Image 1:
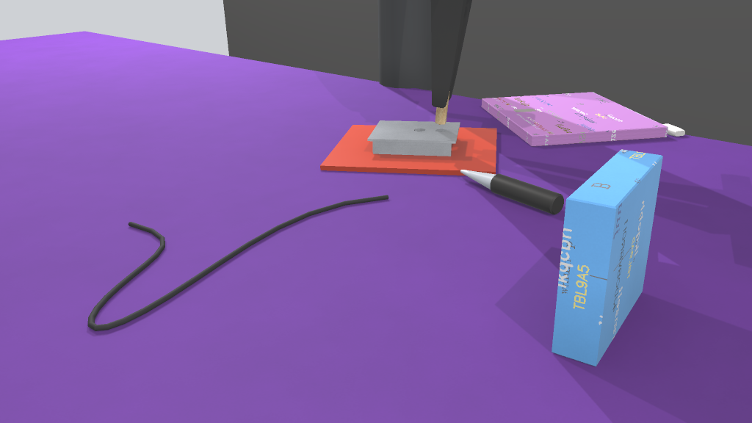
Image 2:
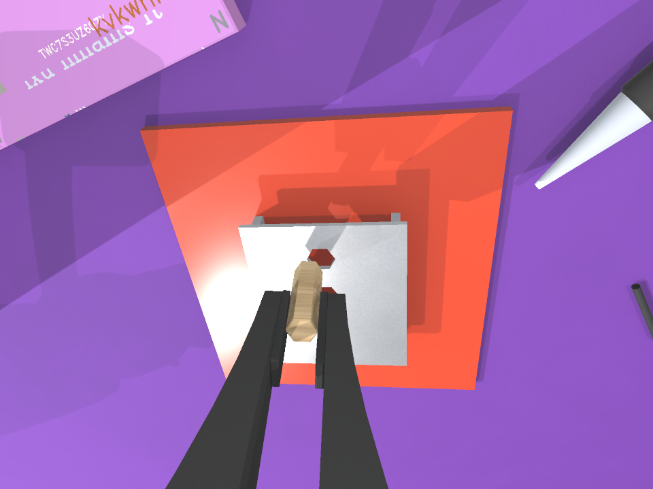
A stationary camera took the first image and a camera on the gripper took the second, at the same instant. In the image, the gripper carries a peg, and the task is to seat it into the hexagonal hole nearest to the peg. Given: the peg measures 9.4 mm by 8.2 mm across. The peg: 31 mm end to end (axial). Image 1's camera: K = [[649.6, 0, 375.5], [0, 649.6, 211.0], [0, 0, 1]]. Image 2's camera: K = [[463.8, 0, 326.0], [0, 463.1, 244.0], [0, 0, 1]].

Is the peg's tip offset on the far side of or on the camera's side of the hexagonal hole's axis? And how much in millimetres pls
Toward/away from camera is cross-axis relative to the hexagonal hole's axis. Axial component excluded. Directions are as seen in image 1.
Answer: 4 mm to the far side

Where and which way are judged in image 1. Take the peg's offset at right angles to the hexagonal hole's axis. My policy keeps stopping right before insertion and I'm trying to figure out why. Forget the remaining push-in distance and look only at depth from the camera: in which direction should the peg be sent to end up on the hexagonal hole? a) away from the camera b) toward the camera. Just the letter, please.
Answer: b

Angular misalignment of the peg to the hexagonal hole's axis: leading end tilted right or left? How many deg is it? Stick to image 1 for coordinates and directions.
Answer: 5° left

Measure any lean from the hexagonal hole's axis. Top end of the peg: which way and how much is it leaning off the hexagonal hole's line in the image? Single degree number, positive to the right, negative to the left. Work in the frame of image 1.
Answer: 5°

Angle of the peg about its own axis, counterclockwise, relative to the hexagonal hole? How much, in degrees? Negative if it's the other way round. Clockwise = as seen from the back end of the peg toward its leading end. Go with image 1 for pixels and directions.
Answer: -7

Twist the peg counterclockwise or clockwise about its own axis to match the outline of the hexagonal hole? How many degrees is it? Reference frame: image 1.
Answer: 7° counterclockwise
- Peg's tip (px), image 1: (440, 122)
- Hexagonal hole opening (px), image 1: (441, 130)
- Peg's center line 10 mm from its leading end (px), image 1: (441, 110)
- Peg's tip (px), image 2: (308, 270)
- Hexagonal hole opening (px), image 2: (321, 259)
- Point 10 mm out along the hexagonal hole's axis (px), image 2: (317, 278)
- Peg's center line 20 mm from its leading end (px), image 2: (304, 307)
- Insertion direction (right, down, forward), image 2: [0.11, -0.59, 0.80]
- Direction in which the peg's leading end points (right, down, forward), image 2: [0.03, -0.50, 0.87]
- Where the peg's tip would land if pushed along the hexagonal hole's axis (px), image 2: (310, 261)
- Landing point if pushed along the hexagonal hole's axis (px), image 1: (440, 129)
